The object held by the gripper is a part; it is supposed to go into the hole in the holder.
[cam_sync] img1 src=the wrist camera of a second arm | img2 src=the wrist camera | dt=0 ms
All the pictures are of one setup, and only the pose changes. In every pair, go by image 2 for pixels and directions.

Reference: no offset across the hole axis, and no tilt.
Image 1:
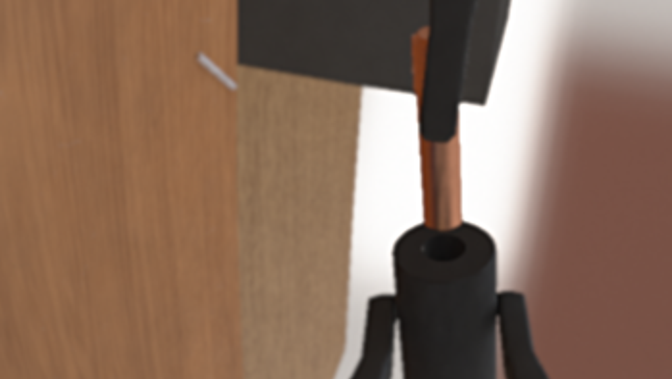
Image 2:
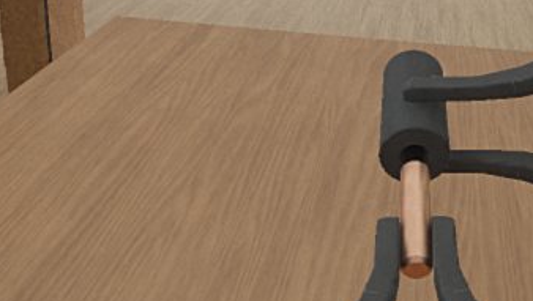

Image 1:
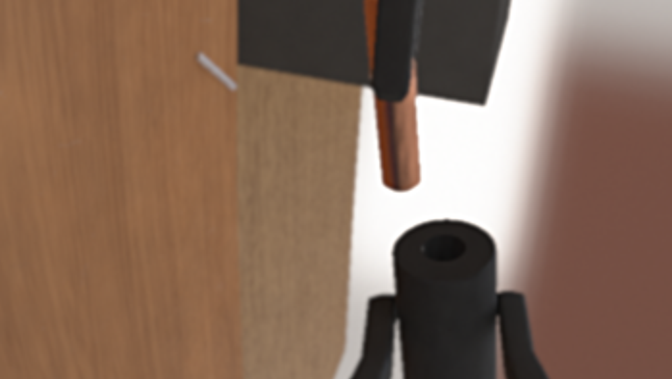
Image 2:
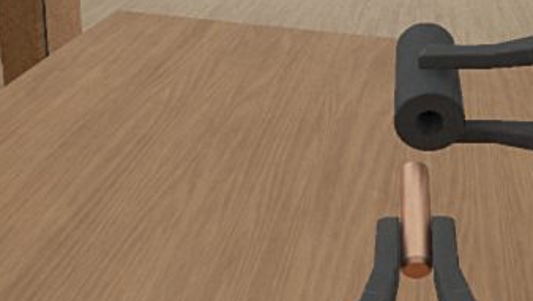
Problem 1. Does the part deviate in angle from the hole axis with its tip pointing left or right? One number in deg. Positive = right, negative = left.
0
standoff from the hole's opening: 9.8 mm

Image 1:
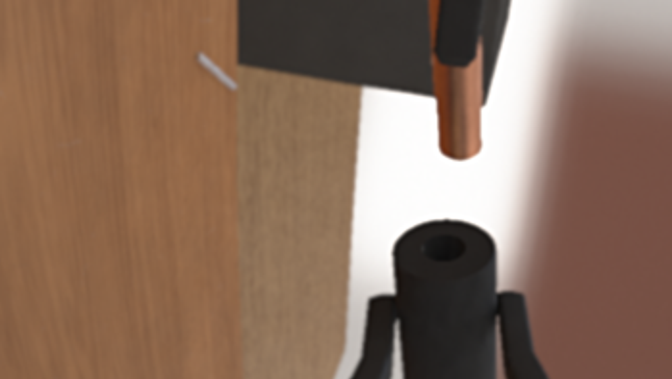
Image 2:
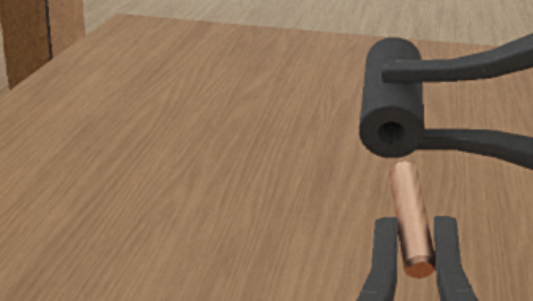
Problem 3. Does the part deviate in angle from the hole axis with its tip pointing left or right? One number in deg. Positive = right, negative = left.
-6
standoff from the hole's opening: 20.4 mm

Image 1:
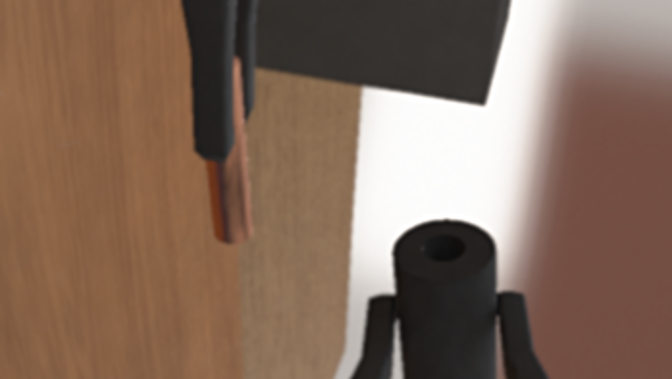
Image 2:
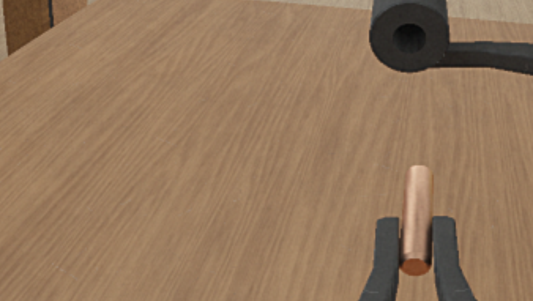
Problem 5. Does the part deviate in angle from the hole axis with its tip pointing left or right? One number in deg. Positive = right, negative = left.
2
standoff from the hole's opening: 2.1 mm
